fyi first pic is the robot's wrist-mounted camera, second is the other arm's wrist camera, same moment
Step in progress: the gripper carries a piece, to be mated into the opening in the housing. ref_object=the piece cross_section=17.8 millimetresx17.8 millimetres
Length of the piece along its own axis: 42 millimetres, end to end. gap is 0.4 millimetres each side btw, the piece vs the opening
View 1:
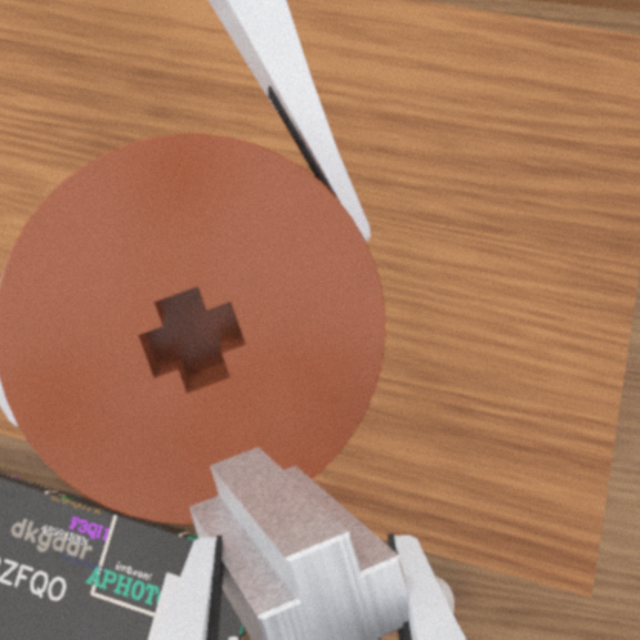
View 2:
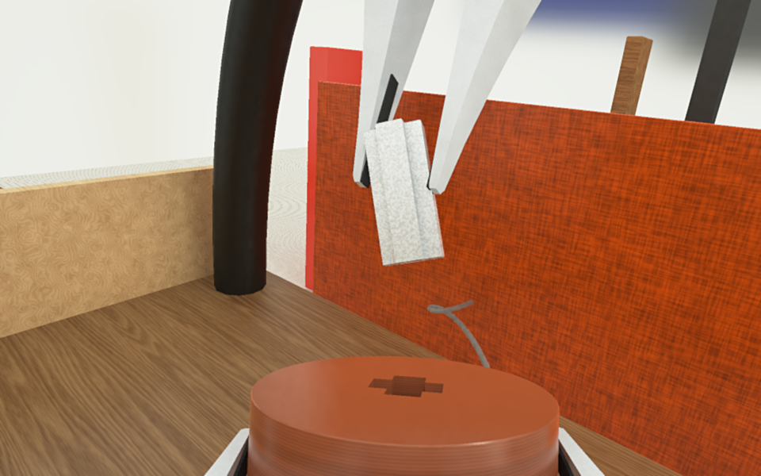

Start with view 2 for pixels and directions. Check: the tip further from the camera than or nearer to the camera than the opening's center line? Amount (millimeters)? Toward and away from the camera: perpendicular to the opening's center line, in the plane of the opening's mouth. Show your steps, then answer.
Tip at [414, 261], opening at [406, 385]
Gap along the axis ≈ 31.3 mm
Pushed straight in, it lands at [411, 365]
Its miss has a component of 20.0 px further from the camera
Scale that way ≈ 0.88 px/mm
Offset = 20.0 / 0.88 = 22.7 mm
=> 22.7 mm further

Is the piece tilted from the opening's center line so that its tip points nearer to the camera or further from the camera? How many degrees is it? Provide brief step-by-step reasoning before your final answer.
If it were straight, the piece would be seen about 89° from end-on
It's seen about 91° from end-on
Its tail end leans 91 - 89 = 2° further from the camera, so its tip points nearer to the camera
=> 2 degrees nearer

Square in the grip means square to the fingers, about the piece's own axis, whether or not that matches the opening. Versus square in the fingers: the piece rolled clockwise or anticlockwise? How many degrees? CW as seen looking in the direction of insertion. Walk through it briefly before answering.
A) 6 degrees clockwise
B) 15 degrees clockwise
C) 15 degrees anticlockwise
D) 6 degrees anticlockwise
Across its tip, its midline runs from [386, 266] to [443, 257]
Square in the fingers, that would run from [388, 265] to [441, 257]
So it's rolled about 15° anticlockwise
=> C

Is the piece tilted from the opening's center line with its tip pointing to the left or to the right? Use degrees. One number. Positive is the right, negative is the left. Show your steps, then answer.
Tip at [414, 261]
30 mm back along its center line: [399, 165]
If it were straight, that would be at [417, 163]
The difference has a component of 17.7 px to the left
At about 3.26 px/mm, that's 17.7 / 3.26 = 5.4 mm
Its tail end leans asin(5.4 / 30) = 10° that way, so its tip points to the right
=> 10

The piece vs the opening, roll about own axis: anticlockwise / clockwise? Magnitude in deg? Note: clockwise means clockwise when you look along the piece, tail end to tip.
3 degrees clockwise
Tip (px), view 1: [249, 509]
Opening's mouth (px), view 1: [192, 339]
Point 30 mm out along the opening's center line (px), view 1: [194, 375]
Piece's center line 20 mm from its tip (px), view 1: [286, 553]
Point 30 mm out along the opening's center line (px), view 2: [410, 267]
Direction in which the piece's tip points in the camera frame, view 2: [0.15, 0.99, -0.07]
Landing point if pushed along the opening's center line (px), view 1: [237, 449]
